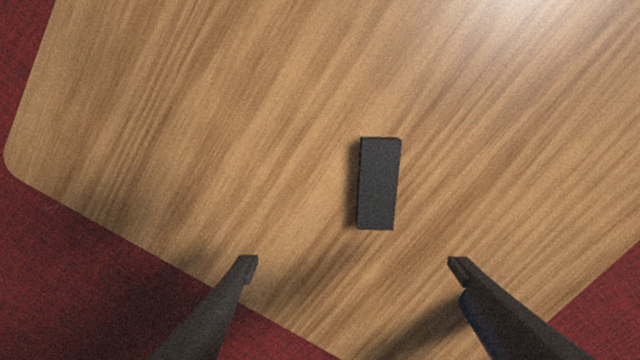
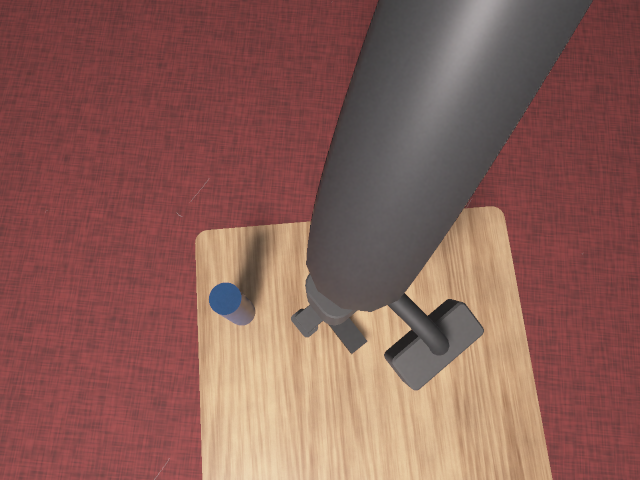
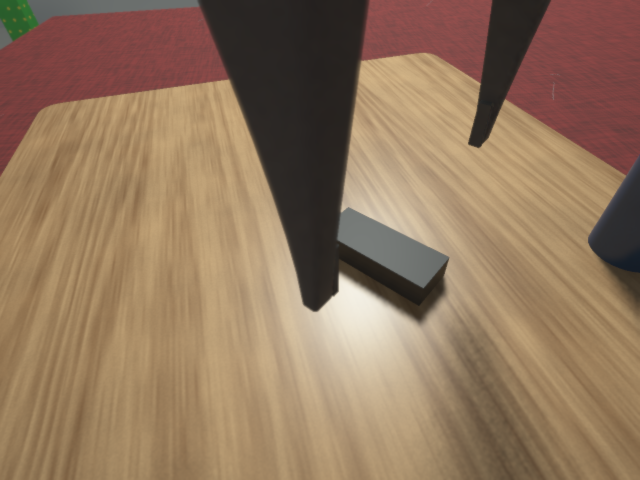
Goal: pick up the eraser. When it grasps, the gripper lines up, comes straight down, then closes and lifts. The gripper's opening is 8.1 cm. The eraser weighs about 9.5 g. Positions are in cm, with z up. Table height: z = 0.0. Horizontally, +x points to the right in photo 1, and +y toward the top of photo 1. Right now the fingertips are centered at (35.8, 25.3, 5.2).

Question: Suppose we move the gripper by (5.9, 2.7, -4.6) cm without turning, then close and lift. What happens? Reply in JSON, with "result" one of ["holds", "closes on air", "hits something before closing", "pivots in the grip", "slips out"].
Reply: {"result": "hits something before closing"}
